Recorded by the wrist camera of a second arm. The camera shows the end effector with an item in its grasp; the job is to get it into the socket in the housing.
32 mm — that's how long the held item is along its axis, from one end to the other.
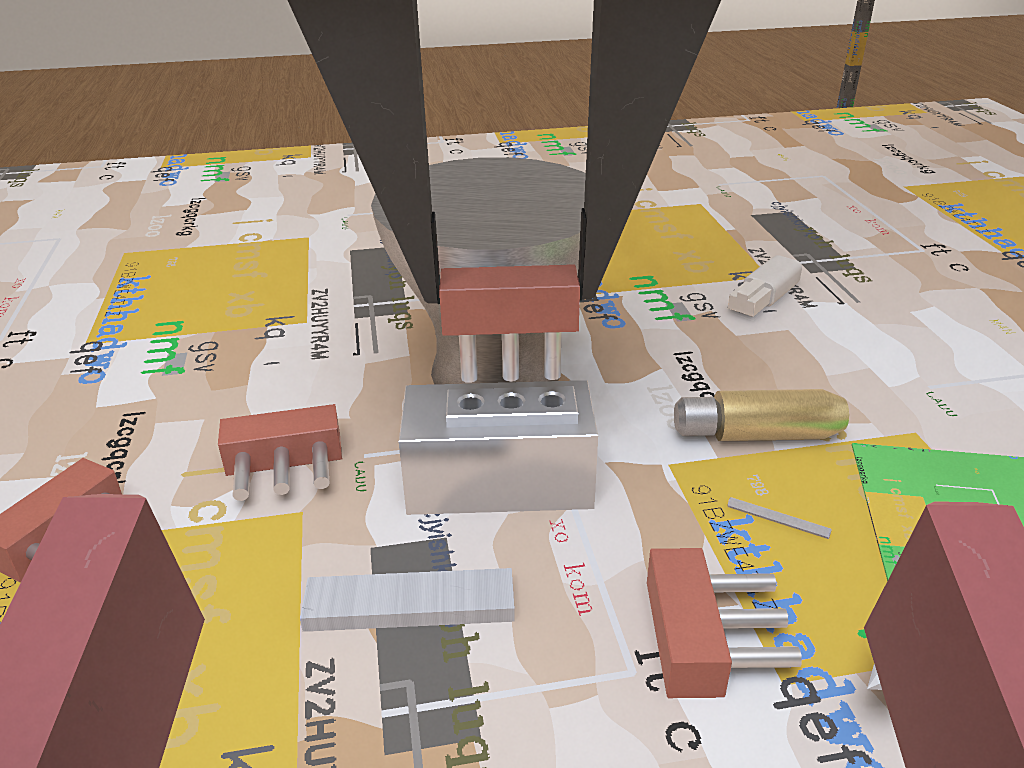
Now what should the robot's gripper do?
It's lined up and straight, so push it straight in.
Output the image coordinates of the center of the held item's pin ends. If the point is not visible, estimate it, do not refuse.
(510, 376)
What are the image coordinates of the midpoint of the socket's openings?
(511, 400)
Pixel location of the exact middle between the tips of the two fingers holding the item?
(509, 297)
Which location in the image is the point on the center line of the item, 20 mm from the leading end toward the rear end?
(509, 316)
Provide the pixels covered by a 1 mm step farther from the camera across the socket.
2.0
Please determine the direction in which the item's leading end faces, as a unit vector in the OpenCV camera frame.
[0.02, 0.83, 0.56]
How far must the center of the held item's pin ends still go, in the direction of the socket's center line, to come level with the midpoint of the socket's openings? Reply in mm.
8 mm
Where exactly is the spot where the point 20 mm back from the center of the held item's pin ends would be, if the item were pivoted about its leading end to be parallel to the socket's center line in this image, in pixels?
(510, 316)
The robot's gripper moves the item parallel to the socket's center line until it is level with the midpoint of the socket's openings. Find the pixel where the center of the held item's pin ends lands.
(511, 400)
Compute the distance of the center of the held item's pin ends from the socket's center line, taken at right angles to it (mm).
0
